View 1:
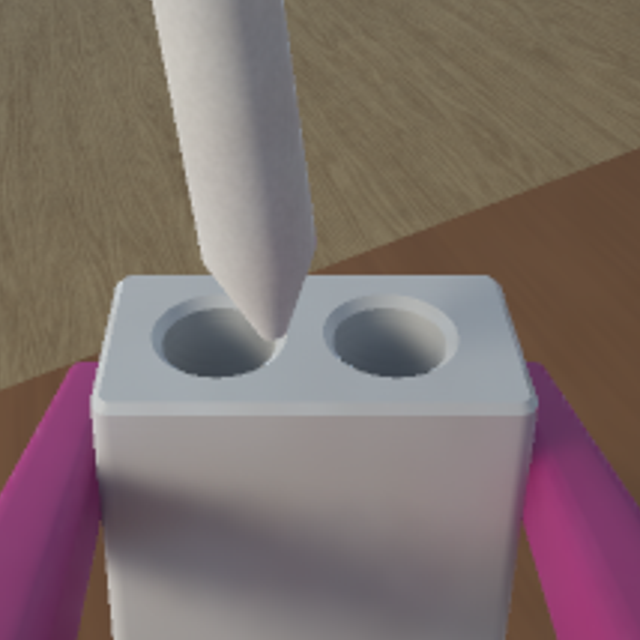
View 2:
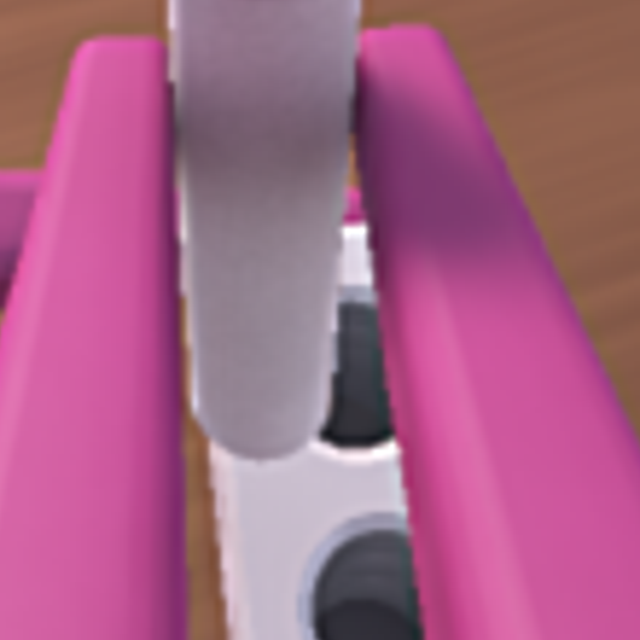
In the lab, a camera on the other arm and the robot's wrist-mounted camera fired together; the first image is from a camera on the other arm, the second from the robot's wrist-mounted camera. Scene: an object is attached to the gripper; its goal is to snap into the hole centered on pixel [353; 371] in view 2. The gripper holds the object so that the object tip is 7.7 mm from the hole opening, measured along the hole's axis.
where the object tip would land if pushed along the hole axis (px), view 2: (259, 455)
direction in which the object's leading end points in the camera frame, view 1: [0.13, 0.89, 0.44]
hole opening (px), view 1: (219, 333)
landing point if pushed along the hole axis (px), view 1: (273, 387)
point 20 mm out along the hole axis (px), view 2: (365, 312)
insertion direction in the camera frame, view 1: [0.00, 0.89, 0.45]
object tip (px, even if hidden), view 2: (260, 436)
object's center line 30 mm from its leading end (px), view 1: (231, 81)
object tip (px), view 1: (273, 331)
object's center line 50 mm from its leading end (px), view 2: (262, 178)
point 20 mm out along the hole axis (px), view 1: (215, 188)
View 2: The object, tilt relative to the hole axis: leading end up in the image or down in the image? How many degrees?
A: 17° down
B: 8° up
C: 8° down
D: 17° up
C
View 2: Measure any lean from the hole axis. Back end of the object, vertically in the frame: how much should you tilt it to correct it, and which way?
8°, down
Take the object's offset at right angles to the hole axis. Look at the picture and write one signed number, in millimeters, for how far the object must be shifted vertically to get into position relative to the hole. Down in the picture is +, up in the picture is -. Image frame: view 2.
-7.4 mm
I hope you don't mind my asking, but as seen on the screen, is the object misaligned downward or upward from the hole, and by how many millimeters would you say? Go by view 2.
Downward, 7.4 mm
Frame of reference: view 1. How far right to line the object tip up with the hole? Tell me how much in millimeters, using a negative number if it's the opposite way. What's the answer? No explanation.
-6.2
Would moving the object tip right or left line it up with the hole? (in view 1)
left
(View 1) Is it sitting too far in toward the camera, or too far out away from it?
Too far in toward the camera
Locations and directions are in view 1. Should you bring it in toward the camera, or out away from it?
Out away from it
